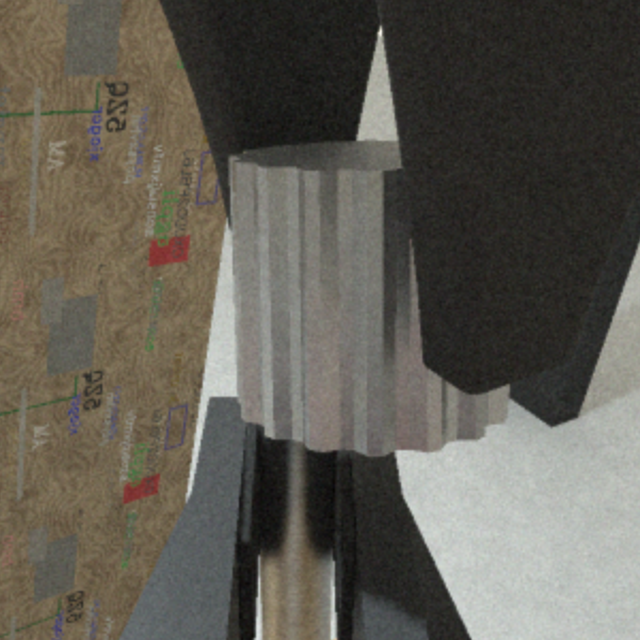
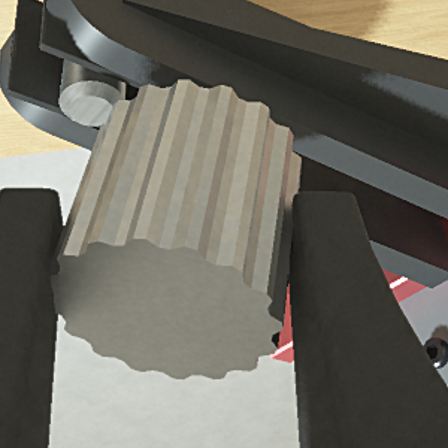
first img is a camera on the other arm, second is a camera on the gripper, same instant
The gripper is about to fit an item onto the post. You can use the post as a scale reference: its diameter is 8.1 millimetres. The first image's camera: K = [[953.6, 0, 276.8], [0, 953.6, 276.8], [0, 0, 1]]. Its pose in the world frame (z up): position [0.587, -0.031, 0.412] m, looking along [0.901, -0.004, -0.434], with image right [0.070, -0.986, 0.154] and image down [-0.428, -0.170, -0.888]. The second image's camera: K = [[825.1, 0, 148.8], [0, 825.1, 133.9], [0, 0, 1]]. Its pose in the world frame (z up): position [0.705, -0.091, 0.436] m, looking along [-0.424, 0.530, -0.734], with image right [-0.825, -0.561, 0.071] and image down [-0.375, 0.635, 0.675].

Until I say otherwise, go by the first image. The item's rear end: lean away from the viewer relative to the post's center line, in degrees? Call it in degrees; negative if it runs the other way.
12

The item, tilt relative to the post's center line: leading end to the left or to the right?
right

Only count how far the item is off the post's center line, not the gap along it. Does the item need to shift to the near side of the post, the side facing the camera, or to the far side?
far

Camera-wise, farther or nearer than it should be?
Nearer
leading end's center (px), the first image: (371, 400)
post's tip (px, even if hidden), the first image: (297, 397)
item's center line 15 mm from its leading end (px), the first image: (371, 233)
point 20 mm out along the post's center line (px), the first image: (298, 214)
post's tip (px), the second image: (91, 111)
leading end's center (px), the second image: (198, 157)
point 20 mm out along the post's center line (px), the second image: (79, 253)
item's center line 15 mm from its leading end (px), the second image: (173, 260)
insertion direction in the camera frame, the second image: [0.02, -0.77, 0.64]
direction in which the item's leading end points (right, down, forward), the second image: [0.21, -0.69, 0.69]
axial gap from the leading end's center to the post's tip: 6.7 mm
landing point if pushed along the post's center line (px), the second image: (197, 114)
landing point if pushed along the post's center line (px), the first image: (368, 463)
